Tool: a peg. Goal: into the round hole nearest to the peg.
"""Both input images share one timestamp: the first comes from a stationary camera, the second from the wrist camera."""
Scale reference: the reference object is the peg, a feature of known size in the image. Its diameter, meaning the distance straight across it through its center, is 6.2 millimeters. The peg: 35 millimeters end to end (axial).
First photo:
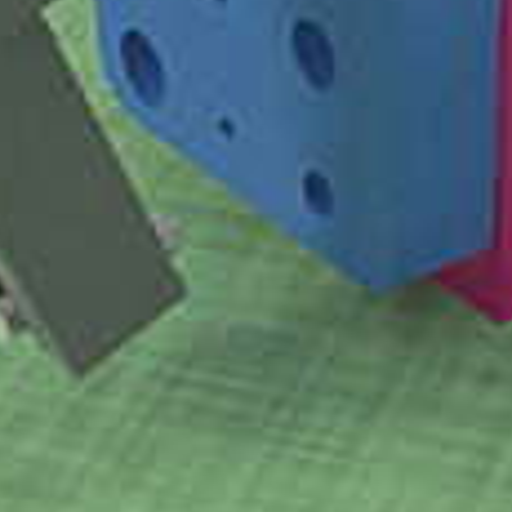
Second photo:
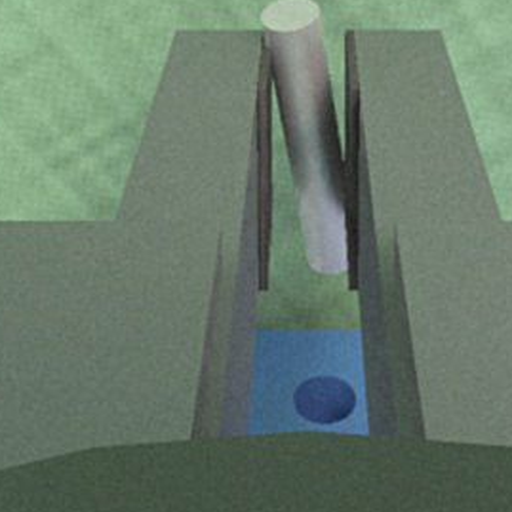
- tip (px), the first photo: (170, 234)
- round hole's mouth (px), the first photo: (318, 194)
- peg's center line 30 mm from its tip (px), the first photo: (21, 311)
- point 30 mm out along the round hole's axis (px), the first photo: (165, 254)
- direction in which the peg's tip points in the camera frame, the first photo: [0.63, -0.48, 0.60]
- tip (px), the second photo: (333, 255)
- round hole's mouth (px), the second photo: (324, 399)
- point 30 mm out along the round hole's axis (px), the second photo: (326, 228)
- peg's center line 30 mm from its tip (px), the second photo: (296, 51)
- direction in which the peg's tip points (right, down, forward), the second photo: [0.14, 0.81, 0.56]
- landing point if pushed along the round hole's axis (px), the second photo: (331, 415)
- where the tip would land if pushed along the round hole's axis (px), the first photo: (314, 178)
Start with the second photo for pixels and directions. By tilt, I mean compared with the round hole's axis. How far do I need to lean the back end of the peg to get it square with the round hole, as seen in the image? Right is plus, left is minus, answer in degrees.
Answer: 8°
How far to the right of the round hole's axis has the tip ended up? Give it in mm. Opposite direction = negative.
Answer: +0.9
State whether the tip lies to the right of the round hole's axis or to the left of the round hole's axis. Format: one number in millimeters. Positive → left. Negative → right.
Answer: -0.9
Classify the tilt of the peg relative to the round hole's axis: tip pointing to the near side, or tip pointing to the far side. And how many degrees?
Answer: 0 degrees
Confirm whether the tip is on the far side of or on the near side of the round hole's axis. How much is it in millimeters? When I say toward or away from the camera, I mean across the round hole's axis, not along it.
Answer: near side, 2.7 mm
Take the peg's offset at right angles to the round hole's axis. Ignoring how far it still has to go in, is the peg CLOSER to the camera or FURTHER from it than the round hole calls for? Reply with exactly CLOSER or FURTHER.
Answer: CLOSER
